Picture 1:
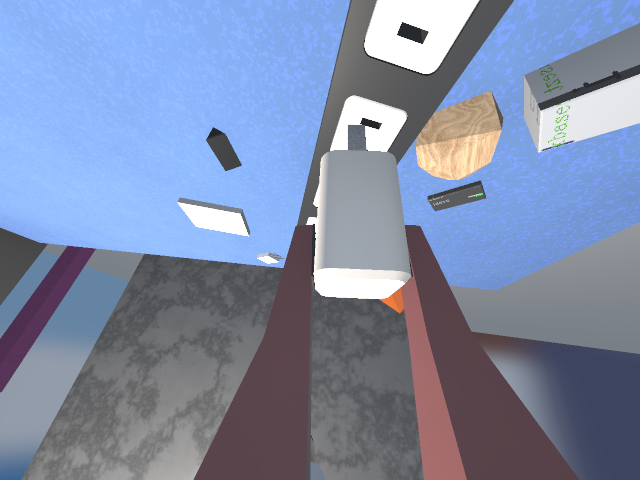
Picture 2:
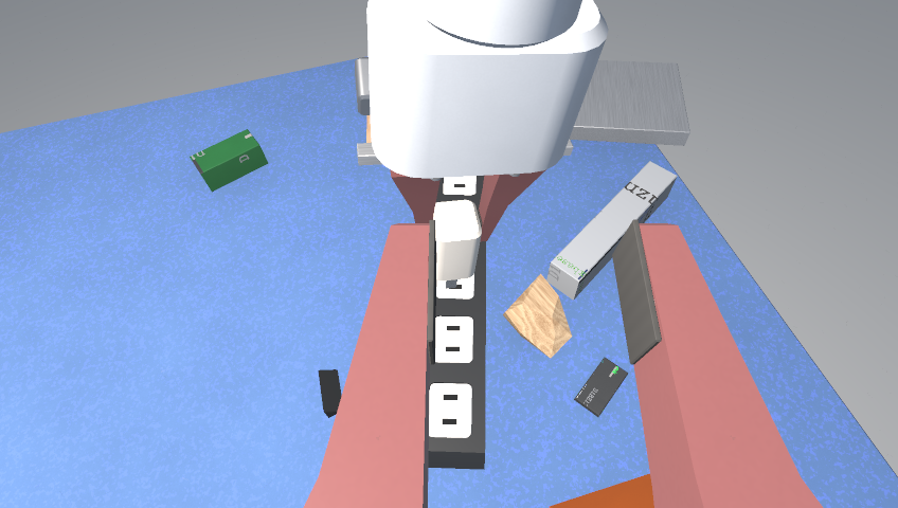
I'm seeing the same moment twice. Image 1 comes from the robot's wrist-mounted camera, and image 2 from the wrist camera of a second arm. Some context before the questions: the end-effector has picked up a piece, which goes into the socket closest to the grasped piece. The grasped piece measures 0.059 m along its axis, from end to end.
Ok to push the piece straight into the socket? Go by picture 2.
No. Swing the piece's tail end 5.8° left, pivoting on its tip. Turn it 12.0° clockwise, as seen from its tail end. Move the piece 3.9 mm right and 0.9 mm away from the camera. Then slide it straight in.
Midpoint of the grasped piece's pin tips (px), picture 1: [353, 140]
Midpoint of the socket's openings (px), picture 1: [364, 137]
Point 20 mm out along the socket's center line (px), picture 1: [361, 176]
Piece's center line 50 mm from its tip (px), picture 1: [356, 259]
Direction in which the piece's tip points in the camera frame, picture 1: [0.05, -0.90, 0.44]
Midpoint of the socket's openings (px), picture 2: [455, 277]
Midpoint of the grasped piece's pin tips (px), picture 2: [449, 278]
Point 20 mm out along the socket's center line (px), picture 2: [454, 259]
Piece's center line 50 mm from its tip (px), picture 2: [454, 228]
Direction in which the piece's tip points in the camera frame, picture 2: [-0.06, 0.56, 0.83]
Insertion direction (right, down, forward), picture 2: [0.05, 0.56, 0.83]
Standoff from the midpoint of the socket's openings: 1.5 mm
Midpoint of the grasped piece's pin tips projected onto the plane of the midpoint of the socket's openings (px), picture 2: [449, 279]
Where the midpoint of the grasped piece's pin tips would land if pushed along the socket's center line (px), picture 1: [354, 137]

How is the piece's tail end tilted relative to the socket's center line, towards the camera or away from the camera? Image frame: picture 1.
Away

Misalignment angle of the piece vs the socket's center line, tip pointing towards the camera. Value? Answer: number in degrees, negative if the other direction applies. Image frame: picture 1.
1.6

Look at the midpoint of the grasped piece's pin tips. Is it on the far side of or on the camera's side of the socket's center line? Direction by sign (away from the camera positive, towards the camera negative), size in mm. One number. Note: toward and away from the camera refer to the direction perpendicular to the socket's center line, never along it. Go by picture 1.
0.2

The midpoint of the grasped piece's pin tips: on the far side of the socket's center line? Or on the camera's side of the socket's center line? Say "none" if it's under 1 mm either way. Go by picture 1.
none

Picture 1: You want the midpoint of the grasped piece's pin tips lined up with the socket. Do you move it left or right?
Right

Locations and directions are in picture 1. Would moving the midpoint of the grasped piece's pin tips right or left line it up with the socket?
Right
